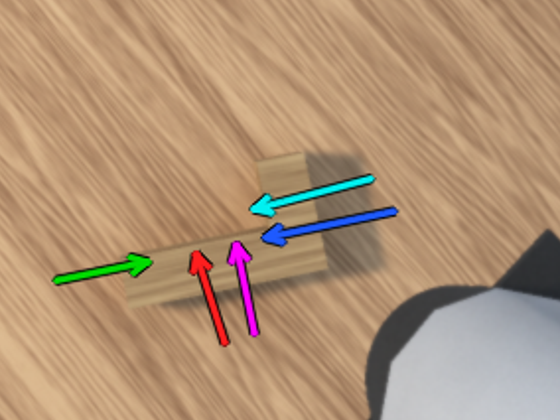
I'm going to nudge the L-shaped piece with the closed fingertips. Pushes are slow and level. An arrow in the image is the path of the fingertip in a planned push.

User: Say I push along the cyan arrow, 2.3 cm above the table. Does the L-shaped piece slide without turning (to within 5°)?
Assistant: No.
